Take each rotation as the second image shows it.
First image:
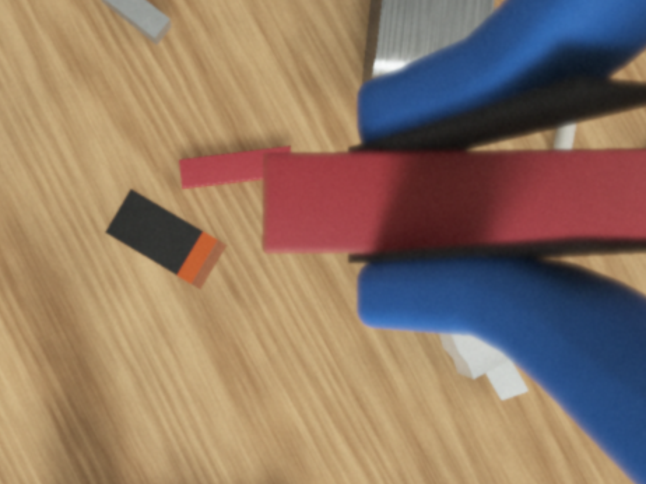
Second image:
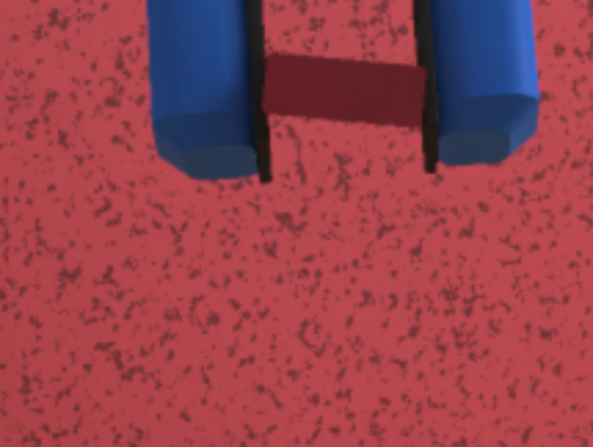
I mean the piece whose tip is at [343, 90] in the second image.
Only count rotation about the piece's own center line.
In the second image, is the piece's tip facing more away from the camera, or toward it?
toward
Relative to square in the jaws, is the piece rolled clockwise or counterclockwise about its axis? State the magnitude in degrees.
9 degrees clockwise
